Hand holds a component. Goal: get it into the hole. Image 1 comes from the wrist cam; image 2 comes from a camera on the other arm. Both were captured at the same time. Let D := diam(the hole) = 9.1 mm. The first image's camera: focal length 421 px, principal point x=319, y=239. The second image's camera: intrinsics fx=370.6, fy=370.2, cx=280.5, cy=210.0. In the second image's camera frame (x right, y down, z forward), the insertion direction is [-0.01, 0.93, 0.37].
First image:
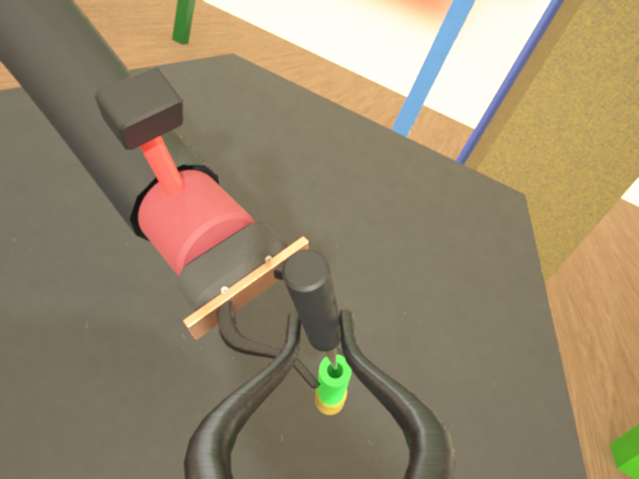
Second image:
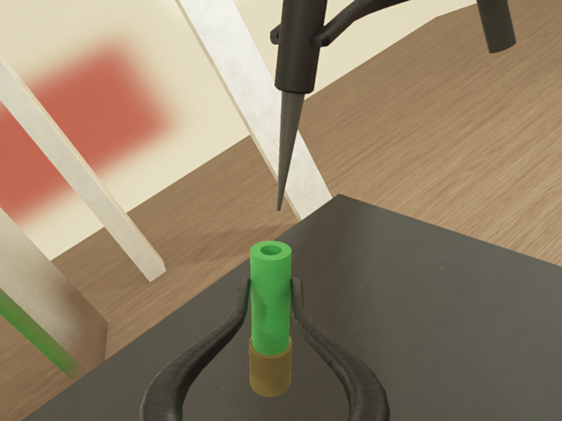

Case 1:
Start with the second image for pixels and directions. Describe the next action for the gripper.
Swing the component's tail end 6° to the left and 5° away from the viewer, pivoting on its tip. Move the component 3 mm to the left and 2 mm toward the viewer. Then push it straight in.
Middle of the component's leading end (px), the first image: x=335, y=367
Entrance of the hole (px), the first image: x=335, y=370
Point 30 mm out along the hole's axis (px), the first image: x=338, y=353
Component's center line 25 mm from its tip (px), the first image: x=330, y=352
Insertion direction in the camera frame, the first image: [-0.02, 0.54, 0.84]
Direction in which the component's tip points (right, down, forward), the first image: [0.12, 0.53, 0.84]
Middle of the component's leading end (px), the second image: x=278, y=210
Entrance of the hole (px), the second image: x=270, y=250
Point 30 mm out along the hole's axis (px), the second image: x=271, y=182
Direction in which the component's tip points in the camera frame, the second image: [-0.12, 0.88, 0.45]
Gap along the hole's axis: 17 mm
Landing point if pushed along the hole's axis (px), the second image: x=277, y=248
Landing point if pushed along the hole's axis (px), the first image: x=333, y=376
